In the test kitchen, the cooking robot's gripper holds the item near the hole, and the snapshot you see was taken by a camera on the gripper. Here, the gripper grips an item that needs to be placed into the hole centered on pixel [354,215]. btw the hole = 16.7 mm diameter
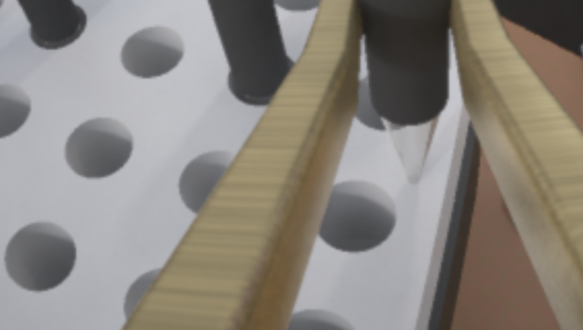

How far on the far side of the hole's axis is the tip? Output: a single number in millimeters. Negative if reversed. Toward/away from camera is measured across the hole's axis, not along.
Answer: +6.9
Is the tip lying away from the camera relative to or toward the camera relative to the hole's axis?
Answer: away
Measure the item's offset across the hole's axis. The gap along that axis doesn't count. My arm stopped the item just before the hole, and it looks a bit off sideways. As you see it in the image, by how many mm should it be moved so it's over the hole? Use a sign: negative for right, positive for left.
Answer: +12.8 mm
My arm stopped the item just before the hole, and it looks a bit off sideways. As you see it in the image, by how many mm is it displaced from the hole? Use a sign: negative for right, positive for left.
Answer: -12.8 mm
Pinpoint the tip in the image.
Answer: (413, 179)
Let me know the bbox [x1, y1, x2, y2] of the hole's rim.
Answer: [312, 180, 396, 252]
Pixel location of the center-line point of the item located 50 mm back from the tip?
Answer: (406, 27)
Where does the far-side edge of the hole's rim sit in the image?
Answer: (351, 180)
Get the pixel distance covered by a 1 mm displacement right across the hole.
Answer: 5.0
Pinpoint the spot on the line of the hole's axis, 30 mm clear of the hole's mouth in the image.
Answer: (338, 141)
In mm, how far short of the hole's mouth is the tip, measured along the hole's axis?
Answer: 0.1 mm
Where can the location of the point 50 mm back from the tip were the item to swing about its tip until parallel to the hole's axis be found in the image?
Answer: (406, 27)
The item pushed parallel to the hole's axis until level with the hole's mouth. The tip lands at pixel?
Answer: (414, 179)
